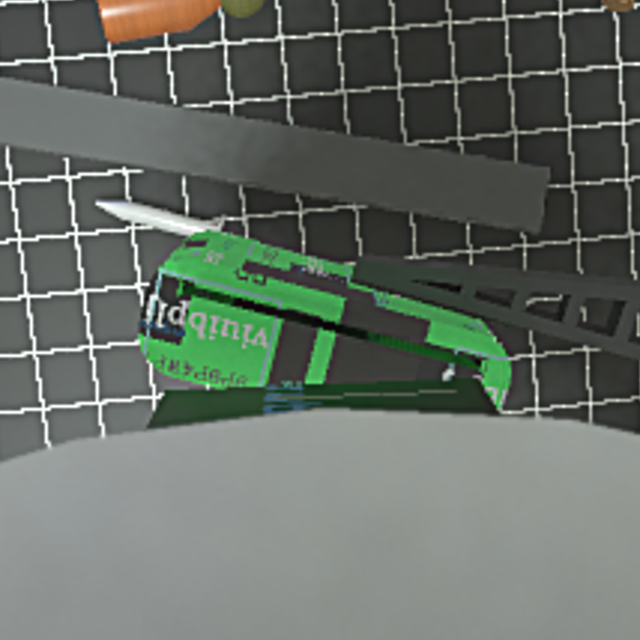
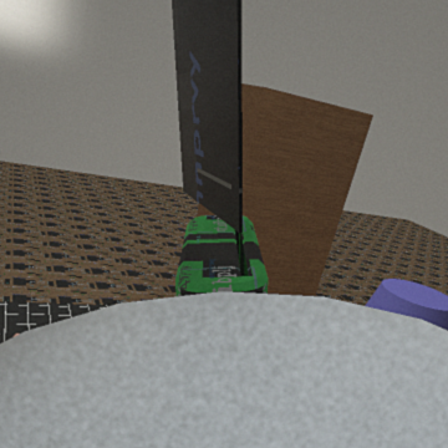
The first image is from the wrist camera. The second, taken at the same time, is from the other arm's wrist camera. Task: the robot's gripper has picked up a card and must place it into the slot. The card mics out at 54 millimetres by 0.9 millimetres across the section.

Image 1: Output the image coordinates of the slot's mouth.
(334, 328)
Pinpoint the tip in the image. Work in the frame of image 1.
(322, 386)
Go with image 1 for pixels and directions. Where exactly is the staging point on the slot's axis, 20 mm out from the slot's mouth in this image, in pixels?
(336, 351)
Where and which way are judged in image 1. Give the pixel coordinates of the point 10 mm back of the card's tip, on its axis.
(322, 400)
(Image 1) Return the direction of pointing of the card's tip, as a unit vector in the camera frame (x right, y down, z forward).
[-0.01, -0.34, 0.94]
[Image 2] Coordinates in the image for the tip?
(207, 208)
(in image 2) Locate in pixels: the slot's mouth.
(239, 241)
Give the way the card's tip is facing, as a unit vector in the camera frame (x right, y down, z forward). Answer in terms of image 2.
[0.02, 0.89, 0.46]
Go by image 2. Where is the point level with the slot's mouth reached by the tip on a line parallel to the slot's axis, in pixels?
(209, 242)
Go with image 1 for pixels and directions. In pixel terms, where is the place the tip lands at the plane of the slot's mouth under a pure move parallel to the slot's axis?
(321, 373)
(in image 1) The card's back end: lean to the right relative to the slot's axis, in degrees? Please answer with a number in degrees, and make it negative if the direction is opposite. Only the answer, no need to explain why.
0
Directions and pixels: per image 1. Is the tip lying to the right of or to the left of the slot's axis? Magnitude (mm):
Left, 2 mm
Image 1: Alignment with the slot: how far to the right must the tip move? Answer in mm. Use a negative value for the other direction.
2
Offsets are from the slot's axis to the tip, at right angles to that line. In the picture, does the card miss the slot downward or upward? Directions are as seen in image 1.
It misses downward in the picture.
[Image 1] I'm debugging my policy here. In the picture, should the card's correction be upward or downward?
Upward
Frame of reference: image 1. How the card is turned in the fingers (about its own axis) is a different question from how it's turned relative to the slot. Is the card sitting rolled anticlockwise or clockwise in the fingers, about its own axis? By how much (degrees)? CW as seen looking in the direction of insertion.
0°
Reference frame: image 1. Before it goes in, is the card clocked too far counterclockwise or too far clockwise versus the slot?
counterclockwise
